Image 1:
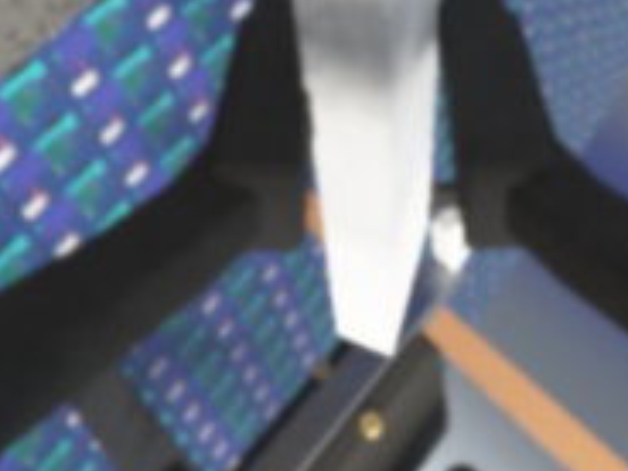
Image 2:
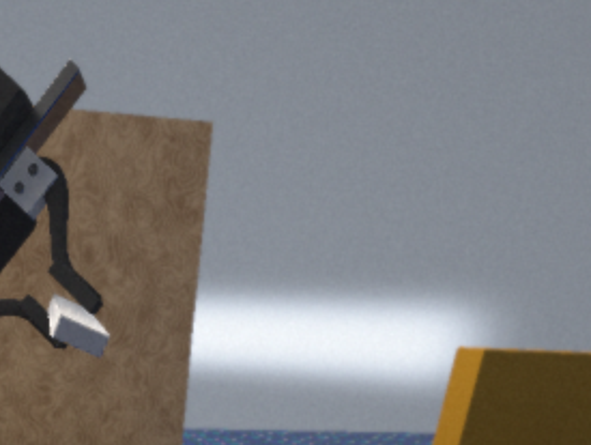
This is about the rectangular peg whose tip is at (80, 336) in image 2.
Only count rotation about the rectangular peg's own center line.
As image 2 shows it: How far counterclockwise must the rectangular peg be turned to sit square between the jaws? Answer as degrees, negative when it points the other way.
-20
